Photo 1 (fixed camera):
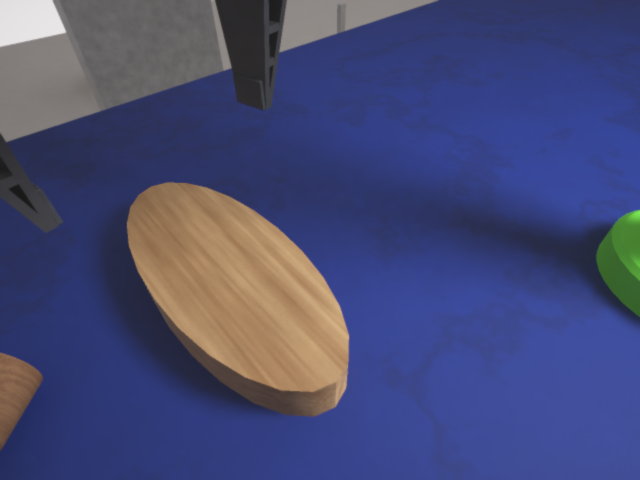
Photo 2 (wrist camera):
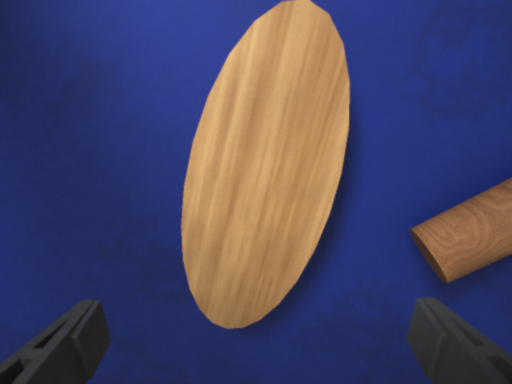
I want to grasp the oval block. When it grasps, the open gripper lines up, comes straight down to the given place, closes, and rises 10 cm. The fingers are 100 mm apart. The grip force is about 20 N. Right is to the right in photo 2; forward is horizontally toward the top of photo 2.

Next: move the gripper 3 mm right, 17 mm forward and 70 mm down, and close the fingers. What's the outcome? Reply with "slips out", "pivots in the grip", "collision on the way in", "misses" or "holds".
holds
